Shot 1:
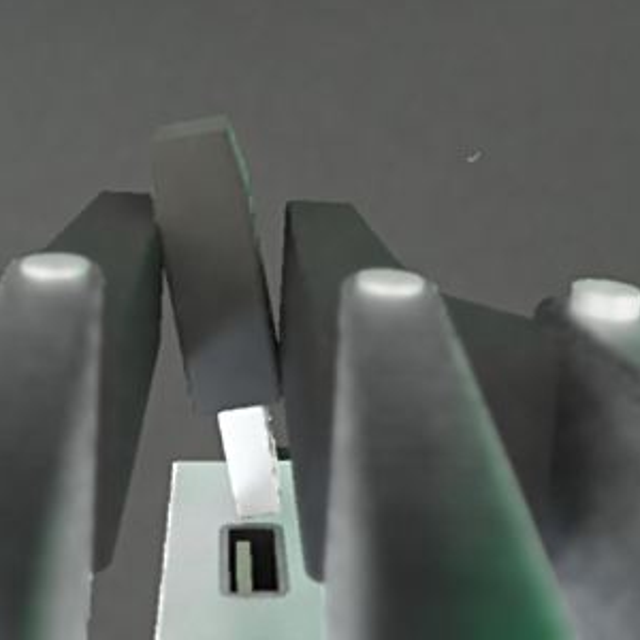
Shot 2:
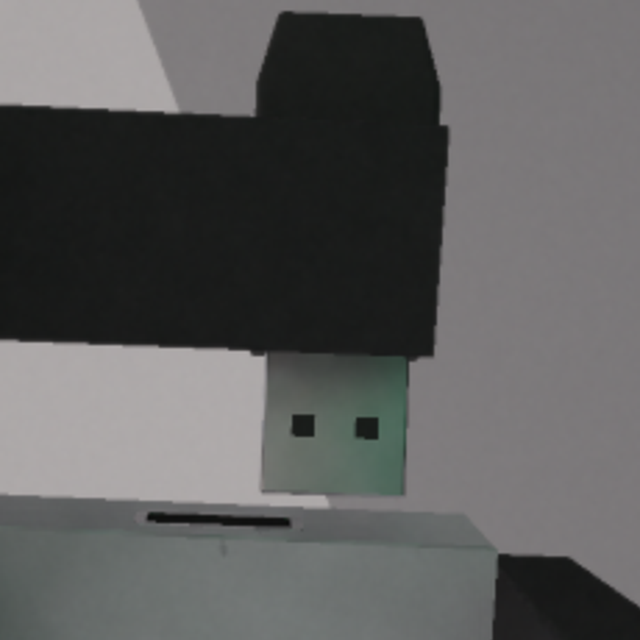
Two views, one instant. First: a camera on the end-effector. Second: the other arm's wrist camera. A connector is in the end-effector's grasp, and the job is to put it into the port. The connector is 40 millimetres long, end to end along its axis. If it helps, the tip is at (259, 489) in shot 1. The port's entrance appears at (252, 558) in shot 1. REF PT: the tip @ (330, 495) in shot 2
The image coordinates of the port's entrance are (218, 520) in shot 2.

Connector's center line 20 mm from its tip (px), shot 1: (225, 312)
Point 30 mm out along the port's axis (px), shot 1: (250, 263)
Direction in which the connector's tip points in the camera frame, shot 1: [0.18, 0.98, 0.13]
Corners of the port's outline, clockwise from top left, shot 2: (148, 512), (290, 518), (292, 528), (144, 522)
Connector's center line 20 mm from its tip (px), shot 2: (339, 260)
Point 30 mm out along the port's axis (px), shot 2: (234, 161)
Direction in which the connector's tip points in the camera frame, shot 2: [-0.04, 1.00, -0.04]
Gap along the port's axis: 2.7 mm
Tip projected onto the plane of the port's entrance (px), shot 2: (329, 527)
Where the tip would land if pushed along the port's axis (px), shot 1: (259, 513)
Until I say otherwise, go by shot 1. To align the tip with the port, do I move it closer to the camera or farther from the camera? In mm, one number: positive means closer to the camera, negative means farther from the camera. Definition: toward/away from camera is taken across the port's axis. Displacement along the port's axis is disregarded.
9.3
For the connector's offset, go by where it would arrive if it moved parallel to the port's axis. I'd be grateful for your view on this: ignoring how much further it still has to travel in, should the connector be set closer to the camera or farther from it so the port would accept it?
closer
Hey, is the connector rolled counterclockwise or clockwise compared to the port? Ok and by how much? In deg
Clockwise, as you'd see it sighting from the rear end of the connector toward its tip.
0.7° clockwise
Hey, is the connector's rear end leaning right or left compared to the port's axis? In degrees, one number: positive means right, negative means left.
-9.8
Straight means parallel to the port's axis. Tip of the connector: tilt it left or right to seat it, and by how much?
Left by 9.8°
